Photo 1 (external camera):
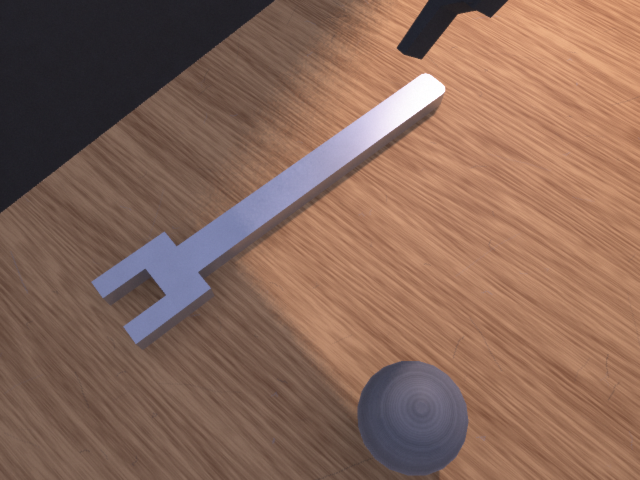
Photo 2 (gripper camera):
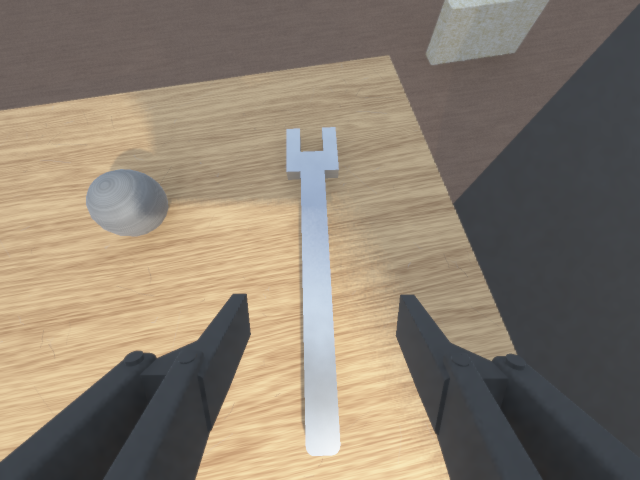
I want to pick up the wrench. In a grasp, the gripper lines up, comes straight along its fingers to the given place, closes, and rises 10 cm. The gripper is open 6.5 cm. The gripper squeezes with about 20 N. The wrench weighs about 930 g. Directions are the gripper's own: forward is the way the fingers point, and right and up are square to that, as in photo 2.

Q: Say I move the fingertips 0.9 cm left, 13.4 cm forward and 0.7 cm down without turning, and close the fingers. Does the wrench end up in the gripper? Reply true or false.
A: true

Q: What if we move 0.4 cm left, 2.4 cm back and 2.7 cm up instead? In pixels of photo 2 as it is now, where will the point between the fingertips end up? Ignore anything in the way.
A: [310, 286]

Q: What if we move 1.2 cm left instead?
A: [296, 315]
